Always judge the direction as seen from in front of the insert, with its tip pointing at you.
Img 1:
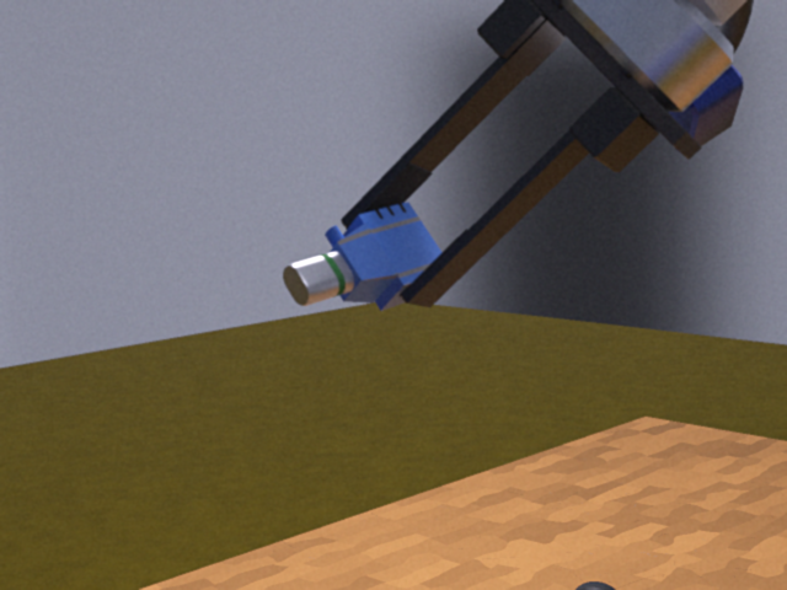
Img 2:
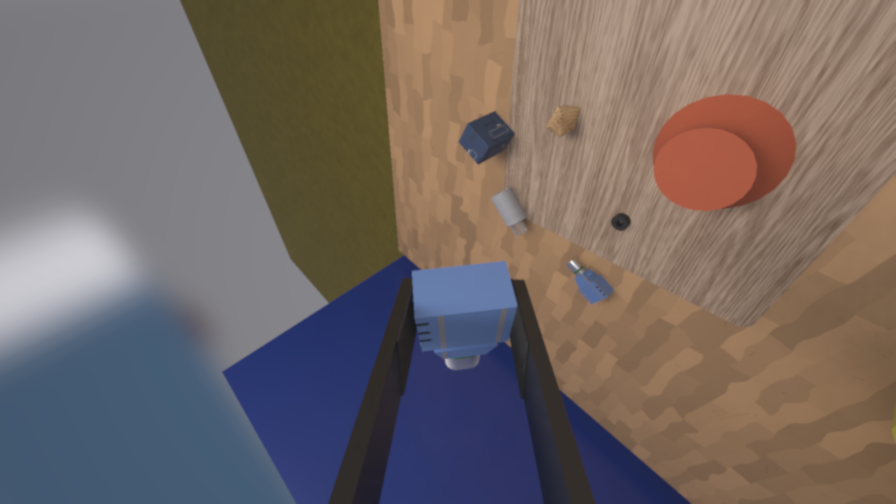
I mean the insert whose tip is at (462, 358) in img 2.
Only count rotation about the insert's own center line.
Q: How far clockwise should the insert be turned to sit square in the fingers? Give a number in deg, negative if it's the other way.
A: -8.2
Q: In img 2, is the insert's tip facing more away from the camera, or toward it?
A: Away
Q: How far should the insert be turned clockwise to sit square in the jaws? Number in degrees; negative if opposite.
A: -8.2
